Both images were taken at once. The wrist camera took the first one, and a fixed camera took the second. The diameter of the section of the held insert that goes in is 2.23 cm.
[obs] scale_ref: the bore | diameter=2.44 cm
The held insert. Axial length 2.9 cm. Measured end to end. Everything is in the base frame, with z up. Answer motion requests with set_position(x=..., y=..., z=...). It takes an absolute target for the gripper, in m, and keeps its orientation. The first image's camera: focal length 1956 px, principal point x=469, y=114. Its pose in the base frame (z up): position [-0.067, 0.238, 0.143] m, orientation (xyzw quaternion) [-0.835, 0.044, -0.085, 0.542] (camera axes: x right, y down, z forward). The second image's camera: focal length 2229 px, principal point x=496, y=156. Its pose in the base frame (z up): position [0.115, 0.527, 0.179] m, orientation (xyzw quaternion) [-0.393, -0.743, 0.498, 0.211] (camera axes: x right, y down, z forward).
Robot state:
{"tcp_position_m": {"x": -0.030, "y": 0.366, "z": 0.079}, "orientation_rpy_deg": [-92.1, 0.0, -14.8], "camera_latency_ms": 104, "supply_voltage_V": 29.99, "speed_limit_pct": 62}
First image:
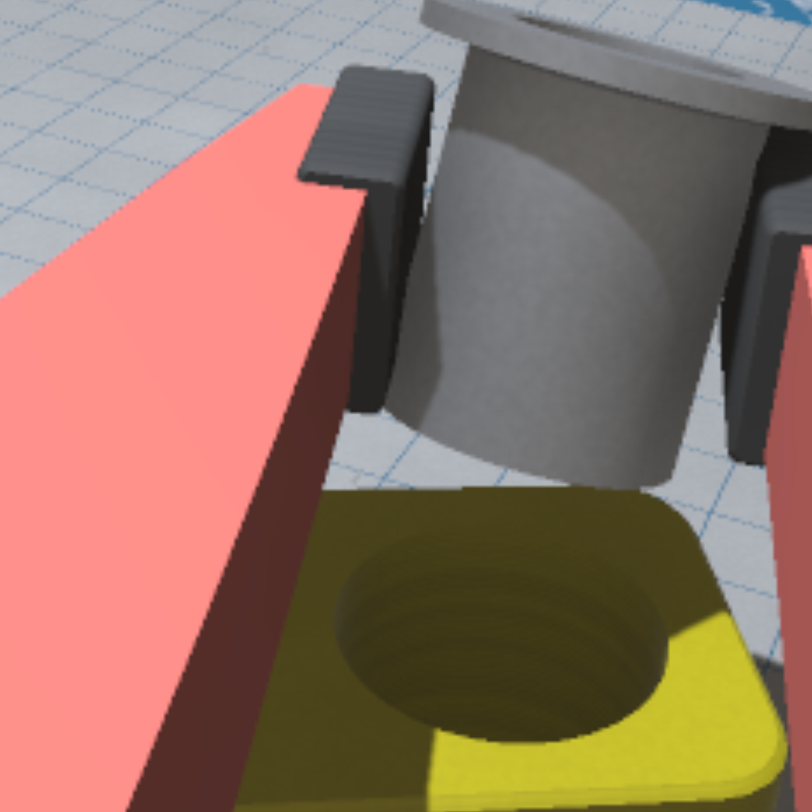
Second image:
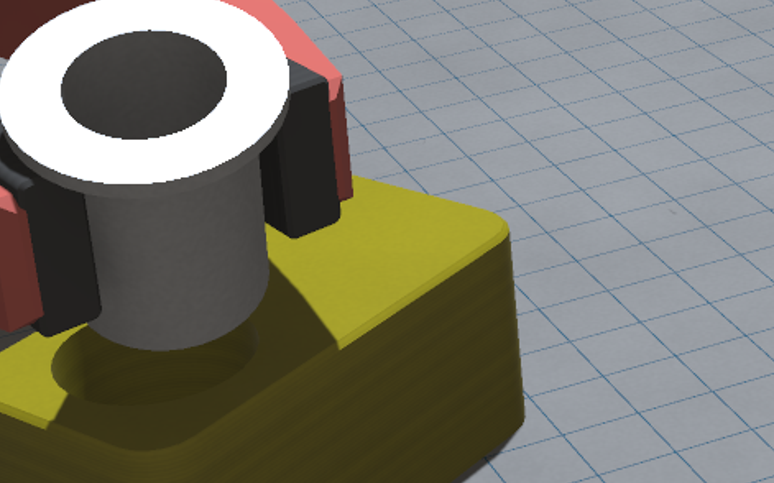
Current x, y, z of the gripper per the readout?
{"x": -0.030, "y": 0.366, "z": 0.079}
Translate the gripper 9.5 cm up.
set_position(x=-0.030, y=0.366, z=0.174)
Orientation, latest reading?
[-92.1, 0.0, -14.8]
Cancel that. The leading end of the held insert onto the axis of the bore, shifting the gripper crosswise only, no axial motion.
set_position(x=-0.032, y=0.359, z=0.079)
